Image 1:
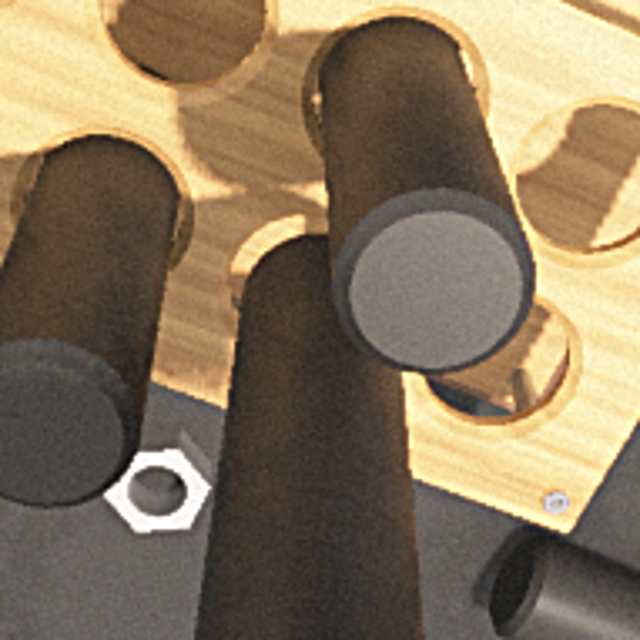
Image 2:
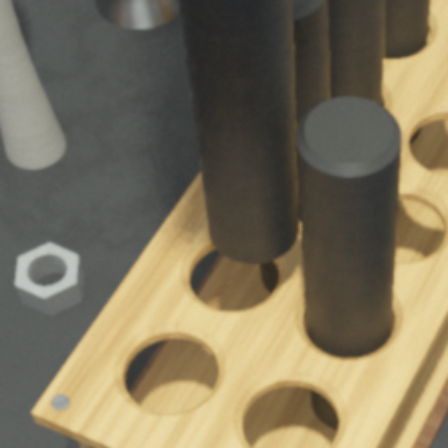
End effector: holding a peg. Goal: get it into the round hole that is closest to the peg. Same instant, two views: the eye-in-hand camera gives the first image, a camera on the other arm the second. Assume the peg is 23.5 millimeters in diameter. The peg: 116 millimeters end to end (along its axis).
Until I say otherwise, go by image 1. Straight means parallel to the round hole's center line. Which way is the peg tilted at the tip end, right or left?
Right
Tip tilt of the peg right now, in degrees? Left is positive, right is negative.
-1.8°
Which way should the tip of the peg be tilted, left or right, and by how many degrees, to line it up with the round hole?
Left, 1.8 degrees
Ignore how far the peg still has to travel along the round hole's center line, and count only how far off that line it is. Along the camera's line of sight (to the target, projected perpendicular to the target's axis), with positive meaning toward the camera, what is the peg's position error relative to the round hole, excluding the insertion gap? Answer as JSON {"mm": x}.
{"mm": 7.2}
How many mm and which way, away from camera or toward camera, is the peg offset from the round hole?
7.2 mm toward the camera.
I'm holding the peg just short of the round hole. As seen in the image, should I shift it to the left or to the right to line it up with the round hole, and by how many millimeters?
To the left, 2.2 mm
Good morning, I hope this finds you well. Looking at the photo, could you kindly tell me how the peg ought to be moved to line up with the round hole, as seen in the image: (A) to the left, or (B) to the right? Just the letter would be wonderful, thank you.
A
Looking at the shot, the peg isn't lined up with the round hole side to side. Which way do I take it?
Left
